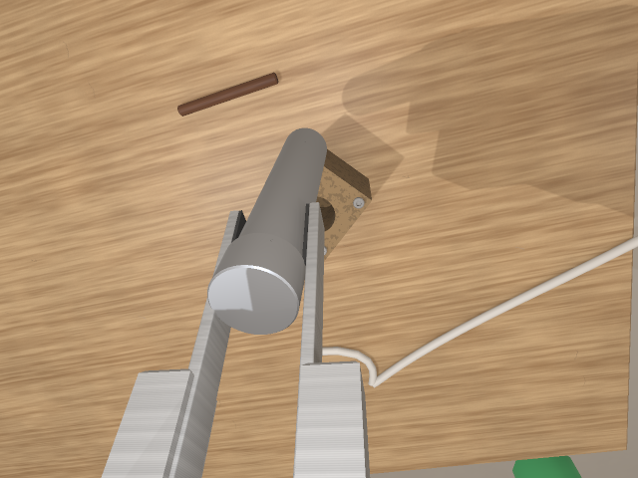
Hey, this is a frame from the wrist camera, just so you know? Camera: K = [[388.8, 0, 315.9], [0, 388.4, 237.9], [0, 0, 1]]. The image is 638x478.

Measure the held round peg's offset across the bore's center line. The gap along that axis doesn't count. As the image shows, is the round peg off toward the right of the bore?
No
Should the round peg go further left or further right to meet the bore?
right
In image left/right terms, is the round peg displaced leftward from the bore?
Yes
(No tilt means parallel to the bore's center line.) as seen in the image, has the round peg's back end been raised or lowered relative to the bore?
it's been lowered.
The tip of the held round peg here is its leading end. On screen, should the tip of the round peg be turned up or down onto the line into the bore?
down
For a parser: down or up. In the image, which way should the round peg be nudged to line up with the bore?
down
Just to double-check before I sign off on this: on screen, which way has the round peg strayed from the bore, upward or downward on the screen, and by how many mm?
Upward, 41 mm
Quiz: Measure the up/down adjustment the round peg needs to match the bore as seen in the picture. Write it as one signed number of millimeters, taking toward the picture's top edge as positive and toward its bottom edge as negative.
-41 mm
